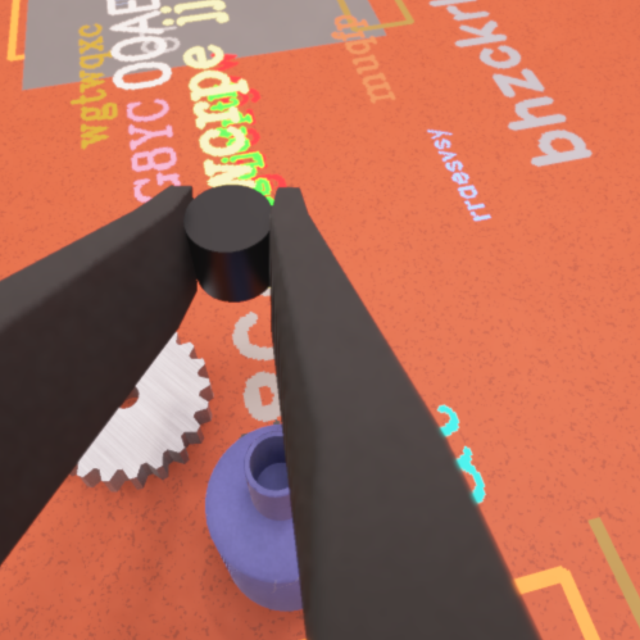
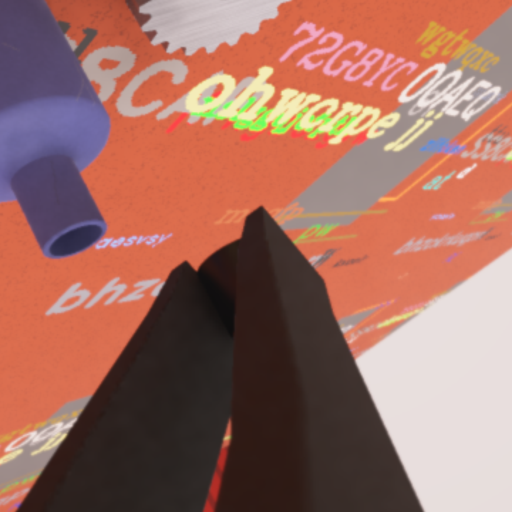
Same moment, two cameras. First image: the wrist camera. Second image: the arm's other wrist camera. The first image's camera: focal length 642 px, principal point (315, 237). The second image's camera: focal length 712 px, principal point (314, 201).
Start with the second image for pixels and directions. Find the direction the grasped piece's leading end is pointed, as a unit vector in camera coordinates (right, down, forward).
[-0.50, -0.81, 0.30]

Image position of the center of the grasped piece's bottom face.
(230, 255)

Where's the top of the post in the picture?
(76, 240)

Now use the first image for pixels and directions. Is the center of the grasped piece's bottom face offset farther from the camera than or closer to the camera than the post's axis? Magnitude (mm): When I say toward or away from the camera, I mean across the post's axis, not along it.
37.2 mm farther

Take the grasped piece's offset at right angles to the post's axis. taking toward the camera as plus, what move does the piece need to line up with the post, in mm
+37.2 mm

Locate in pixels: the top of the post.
(276, 462)

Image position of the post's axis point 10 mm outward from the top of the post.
(273, 440)

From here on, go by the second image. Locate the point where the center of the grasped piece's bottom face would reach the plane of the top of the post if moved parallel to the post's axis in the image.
(215, 230)

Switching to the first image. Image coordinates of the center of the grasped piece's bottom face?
(237, 269)

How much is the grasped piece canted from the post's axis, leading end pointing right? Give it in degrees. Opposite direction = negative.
-1

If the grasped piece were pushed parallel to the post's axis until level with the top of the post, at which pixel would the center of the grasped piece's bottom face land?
(240, 287)

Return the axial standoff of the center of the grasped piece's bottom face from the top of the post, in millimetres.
6.5

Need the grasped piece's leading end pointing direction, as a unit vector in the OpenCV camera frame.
[0.00, 0.63, 0.78]

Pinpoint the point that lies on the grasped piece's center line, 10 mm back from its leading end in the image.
(232, 238)

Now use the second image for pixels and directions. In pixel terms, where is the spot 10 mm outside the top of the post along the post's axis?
(100, 289)

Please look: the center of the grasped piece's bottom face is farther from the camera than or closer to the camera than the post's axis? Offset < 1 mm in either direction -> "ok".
Farther

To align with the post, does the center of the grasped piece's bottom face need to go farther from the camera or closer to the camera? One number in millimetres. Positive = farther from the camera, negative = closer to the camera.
-28.7
